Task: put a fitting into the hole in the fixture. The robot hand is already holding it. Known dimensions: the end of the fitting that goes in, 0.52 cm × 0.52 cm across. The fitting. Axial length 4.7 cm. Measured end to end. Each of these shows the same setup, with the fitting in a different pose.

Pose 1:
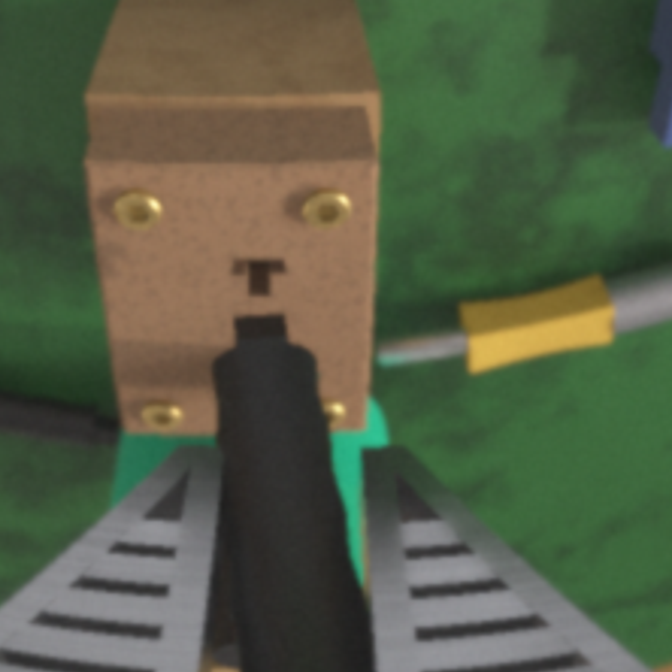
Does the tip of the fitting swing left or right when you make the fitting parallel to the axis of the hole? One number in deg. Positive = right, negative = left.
4
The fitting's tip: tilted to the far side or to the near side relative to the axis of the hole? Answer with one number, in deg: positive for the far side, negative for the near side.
-6
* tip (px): [259, 329]
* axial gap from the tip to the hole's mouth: 10 mm

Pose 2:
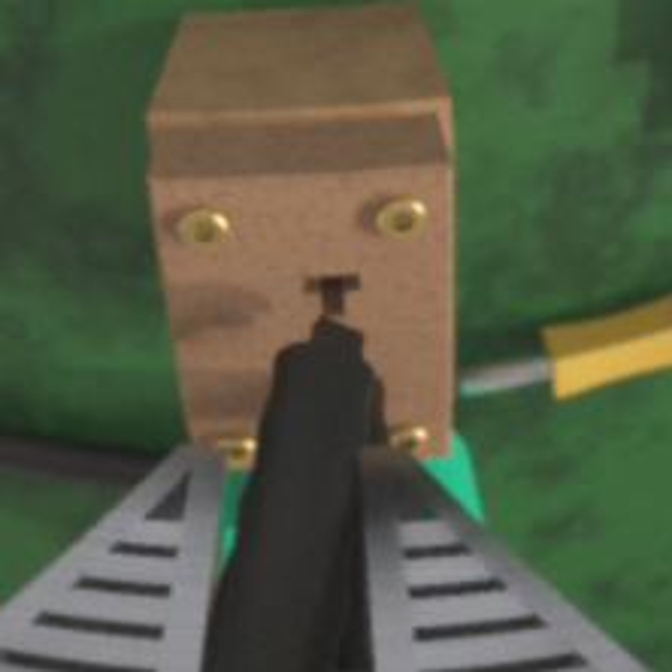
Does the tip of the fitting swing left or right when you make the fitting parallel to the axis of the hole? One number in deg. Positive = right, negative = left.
-8
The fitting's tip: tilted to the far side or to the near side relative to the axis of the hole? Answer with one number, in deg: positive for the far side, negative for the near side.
-5
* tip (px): [330, 336]
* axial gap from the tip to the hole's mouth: 5 mm

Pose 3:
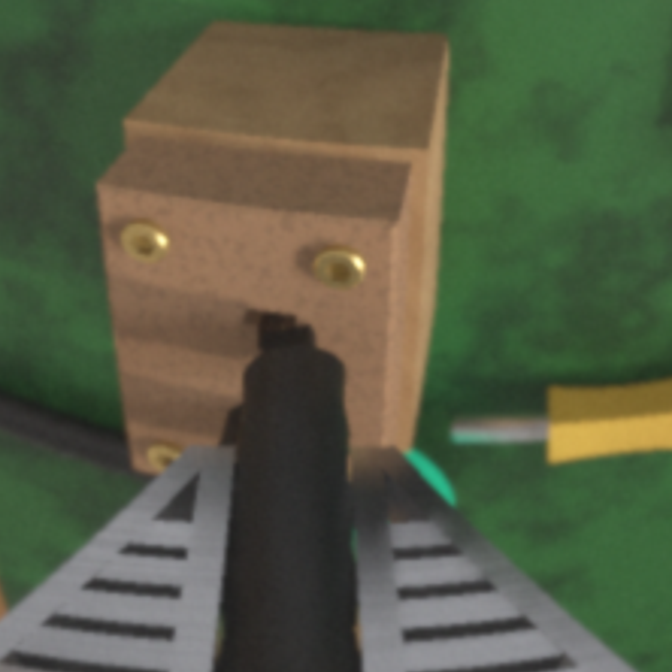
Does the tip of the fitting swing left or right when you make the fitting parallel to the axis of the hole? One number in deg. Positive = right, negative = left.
11
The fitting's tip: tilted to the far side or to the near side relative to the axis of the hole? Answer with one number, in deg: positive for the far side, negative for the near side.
3
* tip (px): [294, 344]
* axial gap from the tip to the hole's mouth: 1 mm

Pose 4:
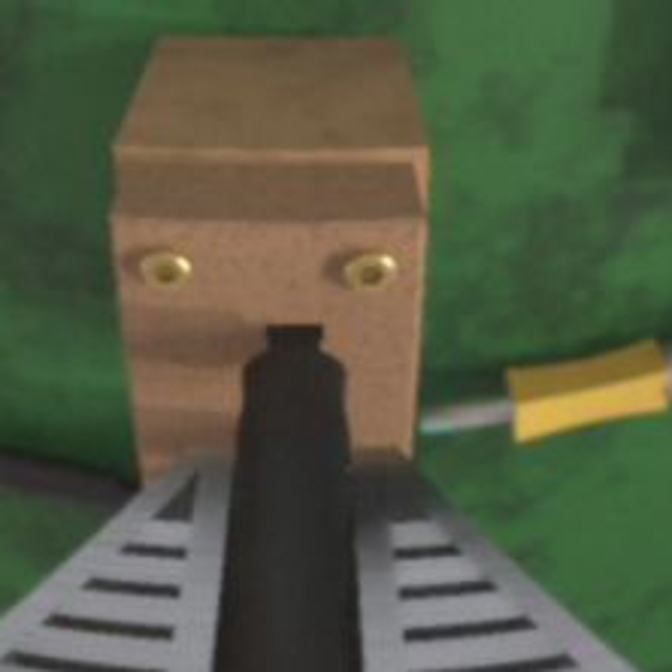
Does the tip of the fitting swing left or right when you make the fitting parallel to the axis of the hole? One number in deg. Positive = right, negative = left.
0
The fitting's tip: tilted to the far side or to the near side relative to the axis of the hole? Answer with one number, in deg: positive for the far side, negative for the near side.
0
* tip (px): [294, 344]
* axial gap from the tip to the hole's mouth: 0 mm

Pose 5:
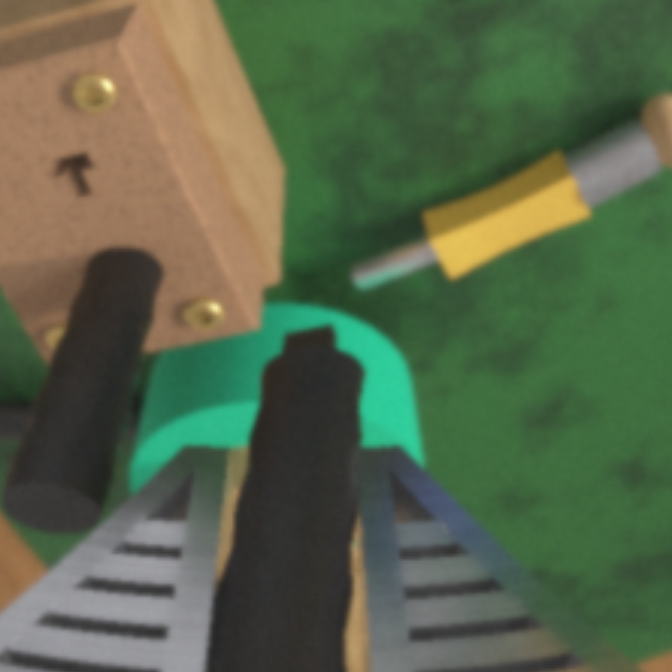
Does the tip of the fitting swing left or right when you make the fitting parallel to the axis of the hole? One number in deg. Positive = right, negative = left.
-4
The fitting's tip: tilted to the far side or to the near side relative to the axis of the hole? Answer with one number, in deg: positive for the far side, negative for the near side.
-1
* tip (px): [316, 344]
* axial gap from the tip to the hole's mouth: 20 mm

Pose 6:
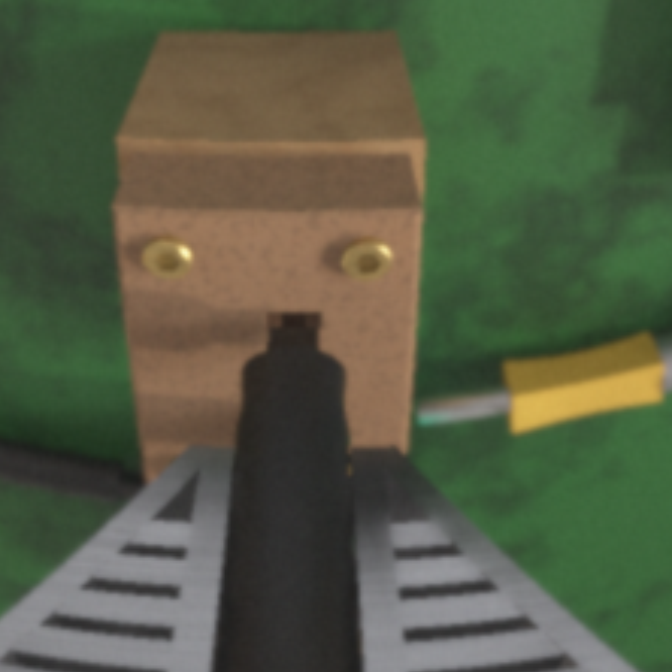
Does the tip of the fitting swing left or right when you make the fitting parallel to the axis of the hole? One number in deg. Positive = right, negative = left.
0
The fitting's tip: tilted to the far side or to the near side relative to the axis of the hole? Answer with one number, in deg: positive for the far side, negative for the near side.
0
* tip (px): [293, 344]
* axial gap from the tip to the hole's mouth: 3 mm

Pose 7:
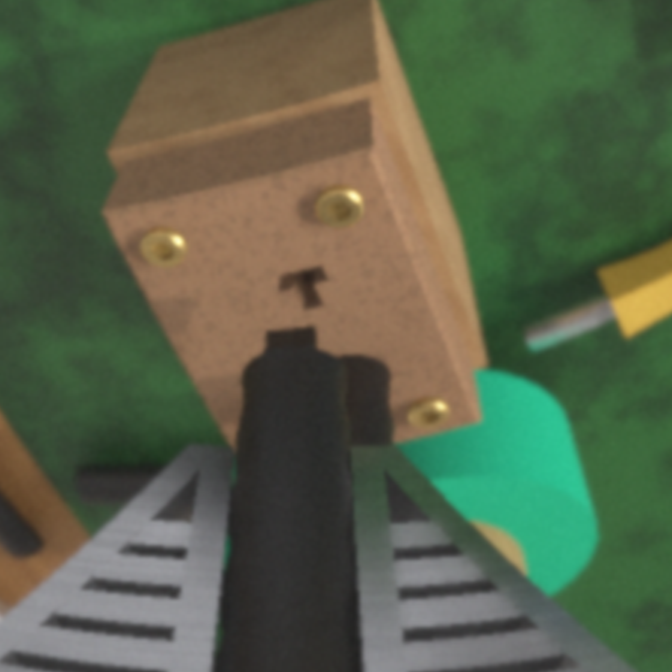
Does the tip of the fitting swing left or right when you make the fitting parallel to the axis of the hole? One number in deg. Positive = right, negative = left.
2
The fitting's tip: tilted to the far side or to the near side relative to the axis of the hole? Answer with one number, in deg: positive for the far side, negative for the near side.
1
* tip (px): [294, 344]
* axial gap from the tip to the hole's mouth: 9 mm
